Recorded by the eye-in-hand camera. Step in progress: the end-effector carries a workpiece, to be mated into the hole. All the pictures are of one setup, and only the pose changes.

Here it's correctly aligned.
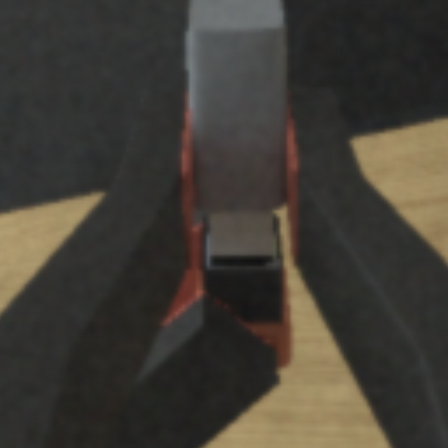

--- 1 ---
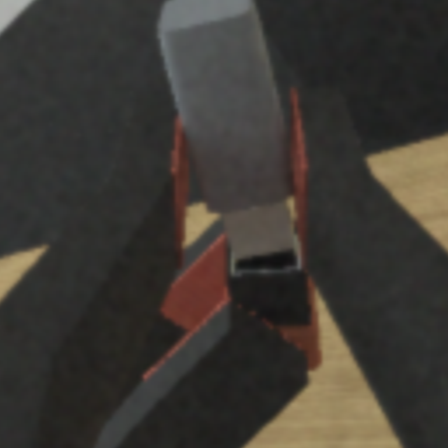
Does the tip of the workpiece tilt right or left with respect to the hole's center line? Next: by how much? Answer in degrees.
8 deg right
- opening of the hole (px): (265, 247)
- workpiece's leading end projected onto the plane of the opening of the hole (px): (266, 259)

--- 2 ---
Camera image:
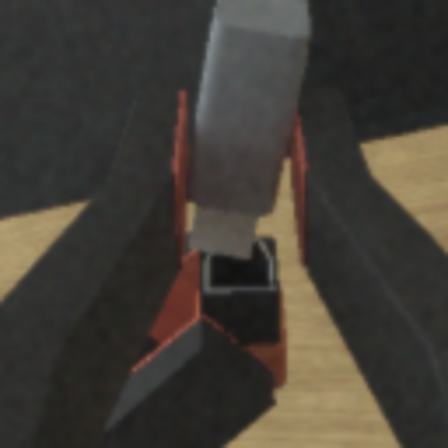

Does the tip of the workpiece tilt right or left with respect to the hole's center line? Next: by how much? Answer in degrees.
10 deg left
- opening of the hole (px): (238, 264)
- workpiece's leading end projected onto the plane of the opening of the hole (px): (222, 271)

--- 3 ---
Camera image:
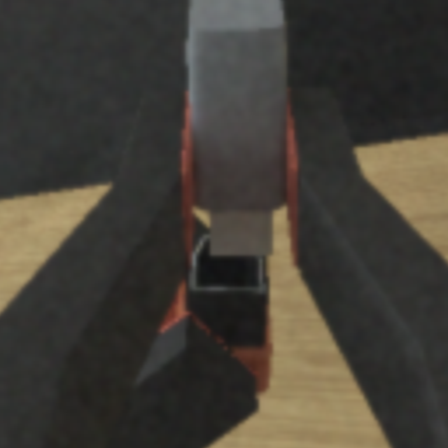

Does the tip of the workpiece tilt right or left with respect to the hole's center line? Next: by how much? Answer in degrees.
4 deg right
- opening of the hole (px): (227, 262)
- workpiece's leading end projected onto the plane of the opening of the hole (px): (240, 250)

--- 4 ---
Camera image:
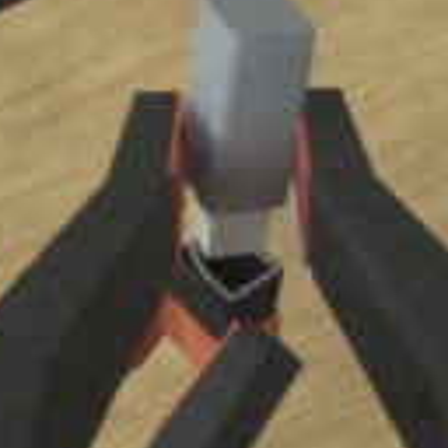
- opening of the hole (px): (230, 260)
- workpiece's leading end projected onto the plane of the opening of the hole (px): (217, 275)

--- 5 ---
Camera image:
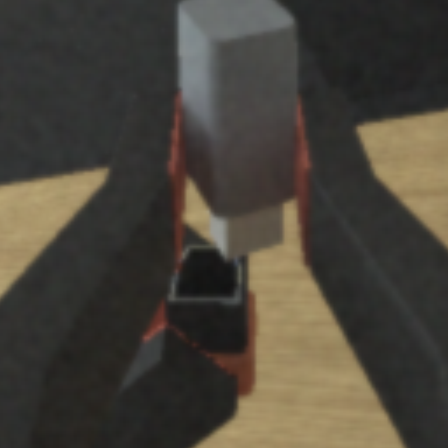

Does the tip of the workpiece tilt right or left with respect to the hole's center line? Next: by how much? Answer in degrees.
0 deg
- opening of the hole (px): (207, 273)
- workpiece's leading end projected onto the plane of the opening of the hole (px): (242, 271)
